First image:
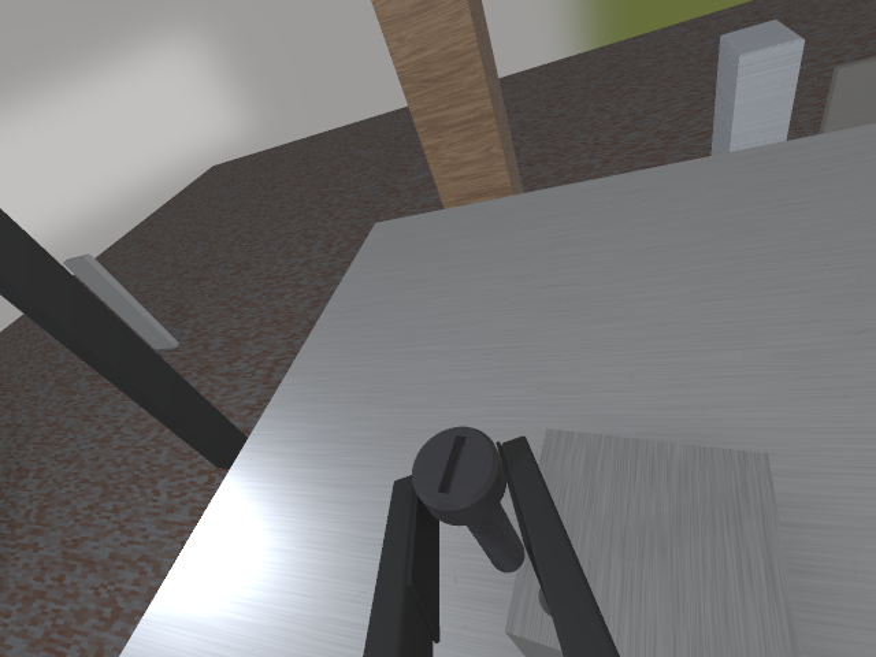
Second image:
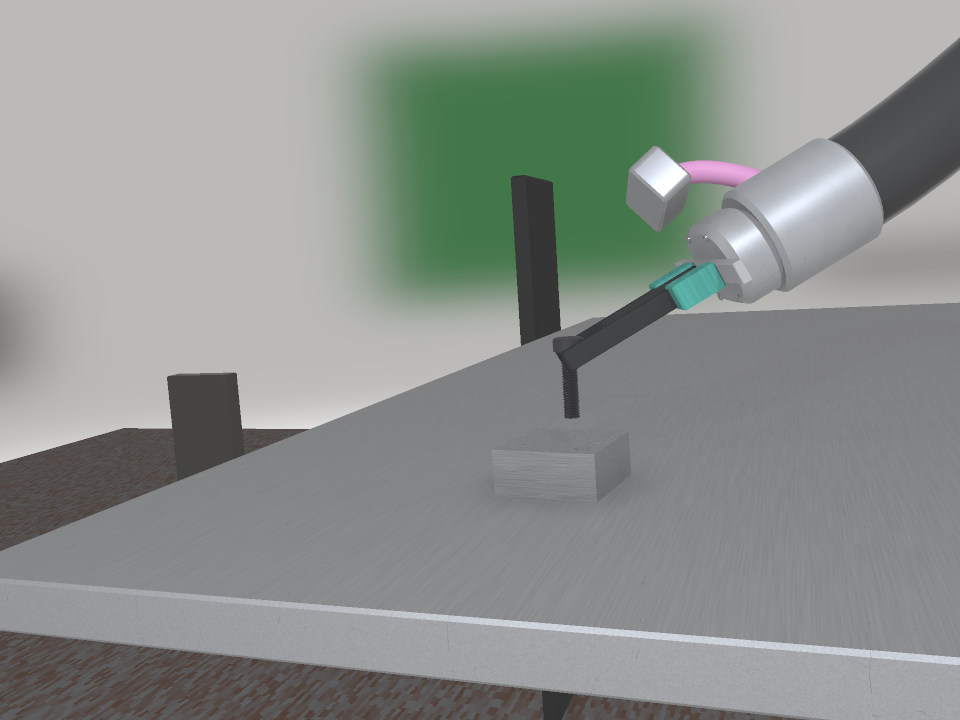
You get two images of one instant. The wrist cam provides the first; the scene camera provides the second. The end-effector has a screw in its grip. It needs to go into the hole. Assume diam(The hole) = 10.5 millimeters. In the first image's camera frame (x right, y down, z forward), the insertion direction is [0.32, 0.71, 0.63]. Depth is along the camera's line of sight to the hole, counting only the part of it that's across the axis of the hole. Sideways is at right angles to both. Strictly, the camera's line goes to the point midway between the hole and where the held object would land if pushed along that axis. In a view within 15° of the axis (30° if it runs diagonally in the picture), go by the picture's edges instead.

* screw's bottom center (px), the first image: (507, 554)
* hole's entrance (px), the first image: (556, 597)
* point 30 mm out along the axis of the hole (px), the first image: (538, 559)
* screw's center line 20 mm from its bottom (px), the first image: (489, 523)
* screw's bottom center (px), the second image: (572, 417)
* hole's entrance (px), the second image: (582, 448)
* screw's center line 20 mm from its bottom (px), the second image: (570, 385)
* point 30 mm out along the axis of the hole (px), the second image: (579, 401)
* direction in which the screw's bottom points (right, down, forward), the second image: [0.07, 0.99, 0.12]
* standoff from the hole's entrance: 22.1 mm
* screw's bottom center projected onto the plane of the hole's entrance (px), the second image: (574, 452)
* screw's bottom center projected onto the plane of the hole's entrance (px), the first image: (523, 581)
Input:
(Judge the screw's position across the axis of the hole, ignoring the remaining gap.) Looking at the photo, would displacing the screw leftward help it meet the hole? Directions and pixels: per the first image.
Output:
No
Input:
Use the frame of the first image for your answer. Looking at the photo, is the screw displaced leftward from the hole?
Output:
Yes
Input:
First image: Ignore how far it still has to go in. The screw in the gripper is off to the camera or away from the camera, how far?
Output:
Away from the camera, 8.1 mm.
